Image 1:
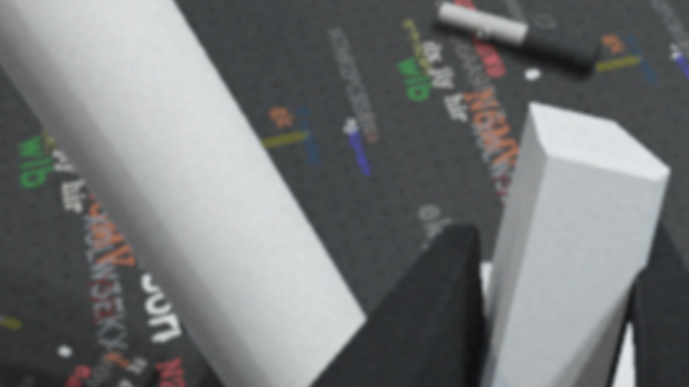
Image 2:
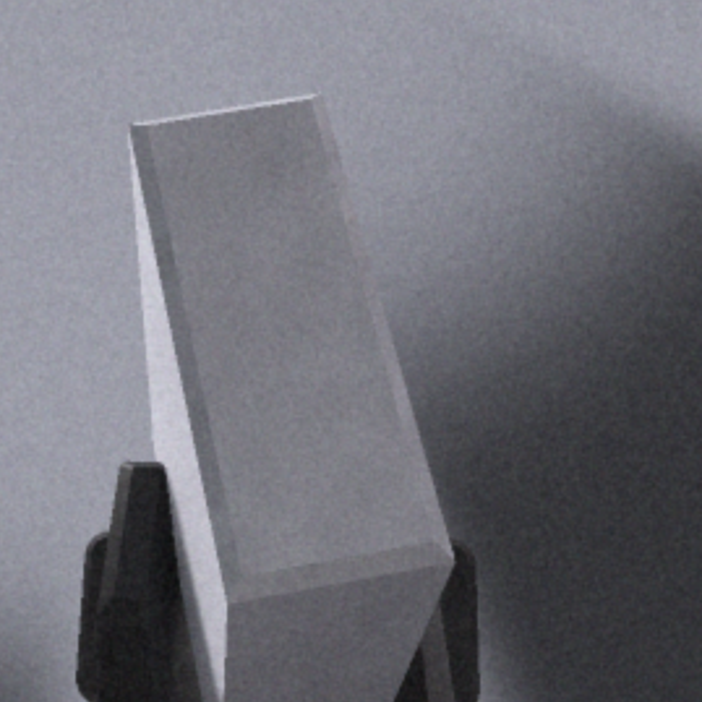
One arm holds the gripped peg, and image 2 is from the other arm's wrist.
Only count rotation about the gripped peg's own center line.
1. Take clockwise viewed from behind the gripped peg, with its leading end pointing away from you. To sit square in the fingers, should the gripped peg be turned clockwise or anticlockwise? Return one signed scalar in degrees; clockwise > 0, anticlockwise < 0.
-15
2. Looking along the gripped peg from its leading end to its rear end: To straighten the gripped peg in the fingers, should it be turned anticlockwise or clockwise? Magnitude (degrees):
Clockwise, 15 deg
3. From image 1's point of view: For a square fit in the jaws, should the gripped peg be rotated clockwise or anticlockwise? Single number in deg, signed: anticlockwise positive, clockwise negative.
+15
